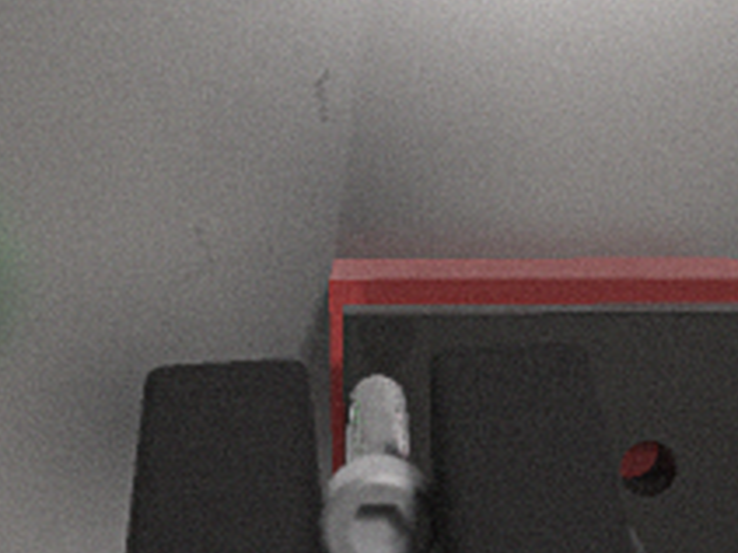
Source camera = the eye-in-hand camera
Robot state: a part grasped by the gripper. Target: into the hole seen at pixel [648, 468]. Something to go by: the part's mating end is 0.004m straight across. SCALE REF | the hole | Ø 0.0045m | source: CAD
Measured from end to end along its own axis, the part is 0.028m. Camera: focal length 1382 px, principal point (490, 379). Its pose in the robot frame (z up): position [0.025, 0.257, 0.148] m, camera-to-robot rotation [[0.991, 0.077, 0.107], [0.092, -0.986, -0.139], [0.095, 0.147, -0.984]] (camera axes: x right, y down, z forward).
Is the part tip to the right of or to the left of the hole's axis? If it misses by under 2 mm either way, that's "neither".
left
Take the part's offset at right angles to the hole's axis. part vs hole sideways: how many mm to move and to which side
20.7 mm, right
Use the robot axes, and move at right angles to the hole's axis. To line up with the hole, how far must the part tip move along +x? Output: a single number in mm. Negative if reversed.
21.2
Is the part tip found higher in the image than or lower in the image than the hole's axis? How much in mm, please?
higher, 6.1 mm
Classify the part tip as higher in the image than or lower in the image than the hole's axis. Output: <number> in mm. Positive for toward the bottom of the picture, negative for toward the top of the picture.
-6.1
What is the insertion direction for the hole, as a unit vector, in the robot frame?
[0.00, 0.00, -1.00]
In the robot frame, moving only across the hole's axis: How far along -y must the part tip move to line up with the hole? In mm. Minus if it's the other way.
4.2
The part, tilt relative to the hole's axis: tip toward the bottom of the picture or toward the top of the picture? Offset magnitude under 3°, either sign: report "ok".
up
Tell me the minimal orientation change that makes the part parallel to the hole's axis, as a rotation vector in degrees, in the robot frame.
[-5, 0, 0]
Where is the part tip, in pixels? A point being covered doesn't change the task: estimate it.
(378, 401)
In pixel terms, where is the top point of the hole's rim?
(648, 440)
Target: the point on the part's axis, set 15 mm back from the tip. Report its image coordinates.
(378, 460)
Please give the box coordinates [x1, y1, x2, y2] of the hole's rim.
[620, 440, 676, 497]
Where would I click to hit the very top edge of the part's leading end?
(377, 375)
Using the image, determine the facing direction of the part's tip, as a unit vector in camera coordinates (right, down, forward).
[-0.08, -0.23, 0.97]
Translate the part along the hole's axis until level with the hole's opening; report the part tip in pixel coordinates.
(377, 394)
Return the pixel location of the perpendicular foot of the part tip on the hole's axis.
(657, 478)
